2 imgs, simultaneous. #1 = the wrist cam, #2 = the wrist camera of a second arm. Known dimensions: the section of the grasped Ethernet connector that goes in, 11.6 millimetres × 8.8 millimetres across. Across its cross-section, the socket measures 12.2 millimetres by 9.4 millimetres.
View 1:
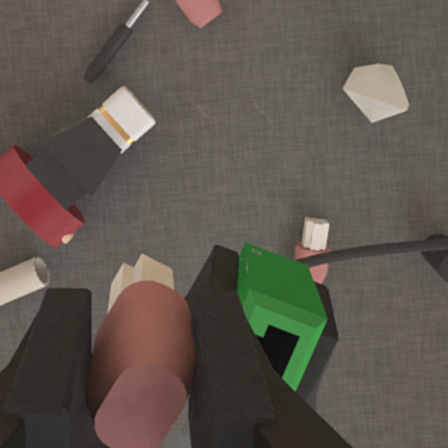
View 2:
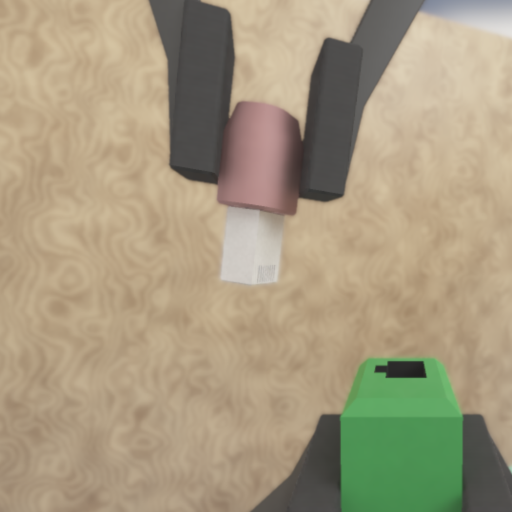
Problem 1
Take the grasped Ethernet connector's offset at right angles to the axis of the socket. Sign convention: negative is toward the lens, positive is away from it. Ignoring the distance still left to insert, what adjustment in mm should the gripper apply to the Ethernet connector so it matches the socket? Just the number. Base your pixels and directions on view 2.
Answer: -16.7
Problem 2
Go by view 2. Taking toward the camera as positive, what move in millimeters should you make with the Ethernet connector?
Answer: 16.7 mm
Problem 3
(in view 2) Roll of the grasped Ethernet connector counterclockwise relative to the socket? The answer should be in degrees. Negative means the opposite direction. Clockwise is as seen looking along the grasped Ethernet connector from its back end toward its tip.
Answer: -10
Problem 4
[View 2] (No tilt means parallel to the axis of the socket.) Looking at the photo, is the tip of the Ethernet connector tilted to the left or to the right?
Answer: To the left.
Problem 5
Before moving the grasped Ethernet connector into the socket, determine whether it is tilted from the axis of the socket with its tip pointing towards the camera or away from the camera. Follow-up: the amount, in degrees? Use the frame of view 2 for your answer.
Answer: away, 2°
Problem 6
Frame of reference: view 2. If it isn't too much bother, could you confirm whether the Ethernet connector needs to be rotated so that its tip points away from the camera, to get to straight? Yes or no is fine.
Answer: No
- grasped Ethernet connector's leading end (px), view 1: (142, 285)
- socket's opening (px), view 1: (274, 354)
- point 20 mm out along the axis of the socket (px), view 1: (283, 413)
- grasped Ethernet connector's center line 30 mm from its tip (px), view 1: (140, 387)
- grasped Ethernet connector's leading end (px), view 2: (250, 282)
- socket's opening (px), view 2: (405, 368)
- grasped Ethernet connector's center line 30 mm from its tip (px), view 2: (266, 136)
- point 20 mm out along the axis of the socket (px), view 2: (405, 262)
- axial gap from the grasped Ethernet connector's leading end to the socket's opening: 15.5 mm
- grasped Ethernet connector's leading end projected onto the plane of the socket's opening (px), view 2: (252, 355)
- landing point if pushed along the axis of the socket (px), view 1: (152, 254)
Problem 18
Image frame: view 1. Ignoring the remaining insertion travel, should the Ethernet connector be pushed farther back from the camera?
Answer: Yes.
